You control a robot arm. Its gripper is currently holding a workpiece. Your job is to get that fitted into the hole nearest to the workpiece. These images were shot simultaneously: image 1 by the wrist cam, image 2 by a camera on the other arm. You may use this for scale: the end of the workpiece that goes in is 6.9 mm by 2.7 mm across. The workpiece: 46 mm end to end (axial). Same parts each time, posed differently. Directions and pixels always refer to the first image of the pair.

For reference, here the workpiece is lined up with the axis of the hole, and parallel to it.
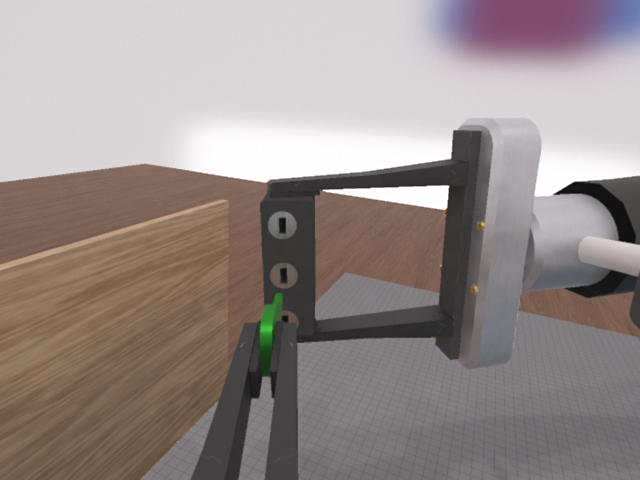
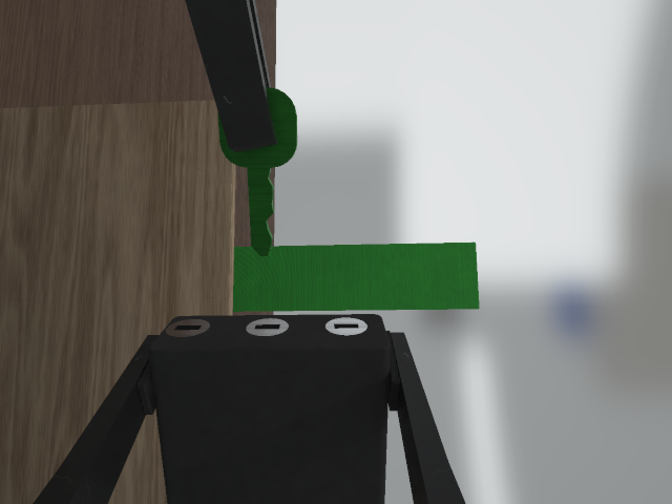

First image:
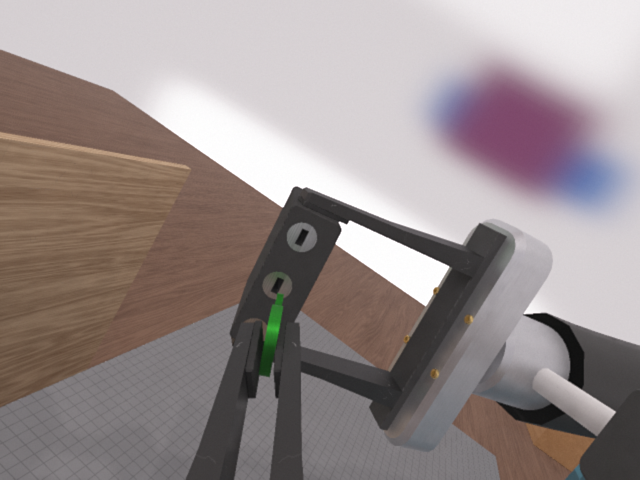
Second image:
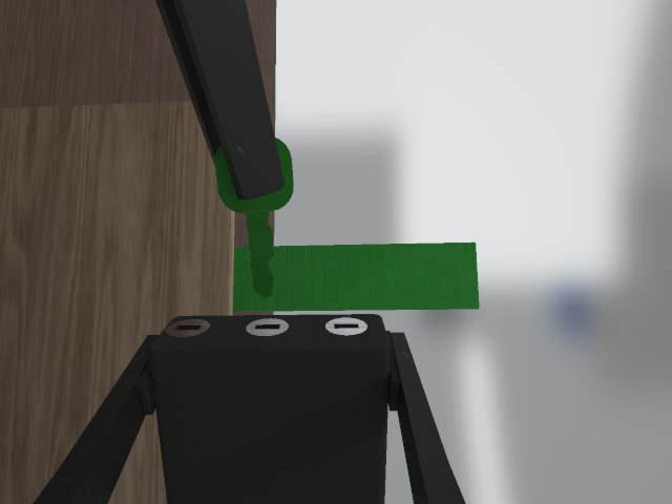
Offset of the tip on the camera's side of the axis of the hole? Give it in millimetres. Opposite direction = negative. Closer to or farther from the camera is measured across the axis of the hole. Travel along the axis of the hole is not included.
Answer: 0
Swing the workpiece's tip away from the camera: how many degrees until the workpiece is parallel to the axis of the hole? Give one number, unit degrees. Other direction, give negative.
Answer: +2
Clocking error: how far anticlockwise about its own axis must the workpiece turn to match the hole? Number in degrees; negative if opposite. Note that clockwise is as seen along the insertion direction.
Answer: -16
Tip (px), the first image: [280, 295]
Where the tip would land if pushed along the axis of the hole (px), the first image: [281, 286]
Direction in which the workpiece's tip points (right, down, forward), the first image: [-0.01, -0.28, 0.96]
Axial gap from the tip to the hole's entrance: 11 mm

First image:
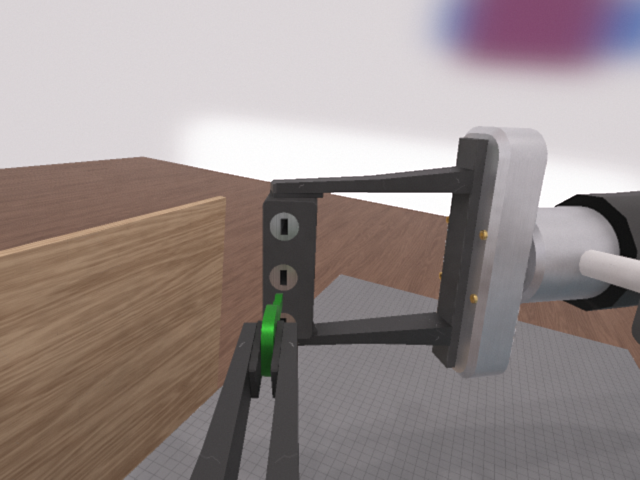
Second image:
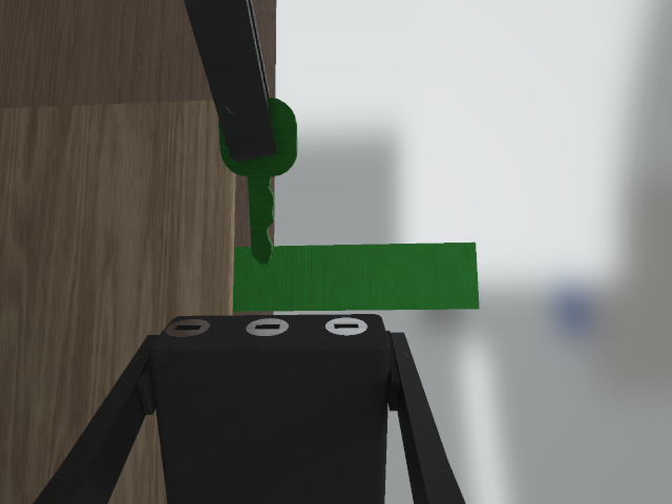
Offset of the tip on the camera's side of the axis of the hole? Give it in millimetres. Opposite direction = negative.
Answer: 0
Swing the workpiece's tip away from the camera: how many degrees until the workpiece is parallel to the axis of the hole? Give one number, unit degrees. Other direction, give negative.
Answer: 0
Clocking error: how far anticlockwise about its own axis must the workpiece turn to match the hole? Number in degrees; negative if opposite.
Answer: 0
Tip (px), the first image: [279, 295]
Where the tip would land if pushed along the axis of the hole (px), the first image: [283, 277]
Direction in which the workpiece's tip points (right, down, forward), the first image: [-0.01, -0.28, 0.96]
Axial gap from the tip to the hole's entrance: 21 mm
